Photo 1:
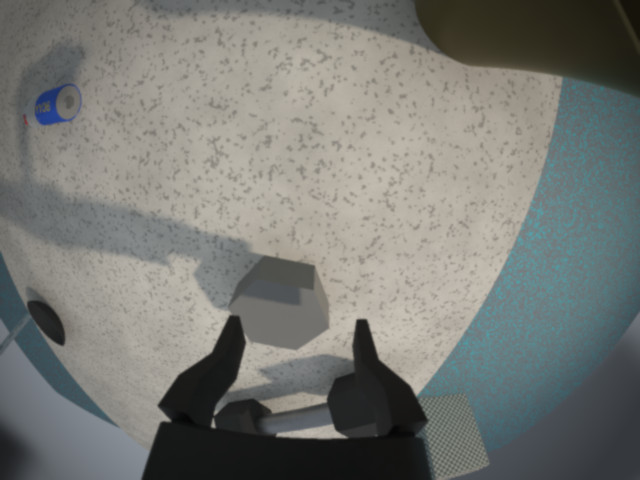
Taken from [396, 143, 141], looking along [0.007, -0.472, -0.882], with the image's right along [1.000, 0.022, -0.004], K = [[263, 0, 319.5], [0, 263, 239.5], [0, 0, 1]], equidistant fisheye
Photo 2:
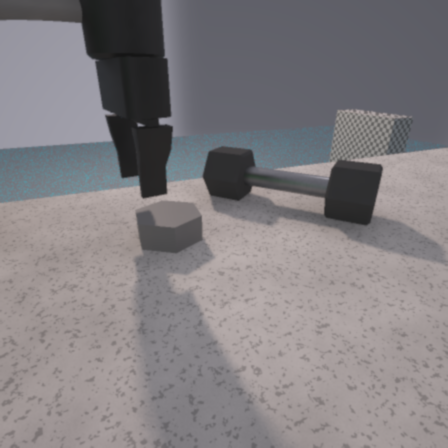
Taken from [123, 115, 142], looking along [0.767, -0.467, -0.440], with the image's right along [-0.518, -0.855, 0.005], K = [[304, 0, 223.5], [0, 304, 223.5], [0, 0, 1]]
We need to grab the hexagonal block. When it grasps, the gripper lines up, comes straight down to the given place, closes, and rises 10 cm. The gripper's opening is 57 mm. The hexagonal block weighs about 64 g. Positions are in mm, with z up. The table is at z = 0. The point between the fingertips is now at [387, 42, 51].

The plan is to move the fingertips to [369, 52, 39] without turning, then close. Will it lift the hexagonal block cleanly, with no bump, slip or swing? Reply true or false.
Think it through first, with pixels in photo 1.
Open fingertips: [214, 296] and [319, 301]
Their height above the table: 39 mm
Way in: clear.
Between the pads: nothing. They close 13 mm short of it.
Answer: false

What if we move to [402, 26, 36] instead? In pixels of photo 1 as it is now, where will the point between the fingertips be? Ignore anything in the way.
[326, 331]

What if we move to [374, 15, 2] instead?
[286, 305]
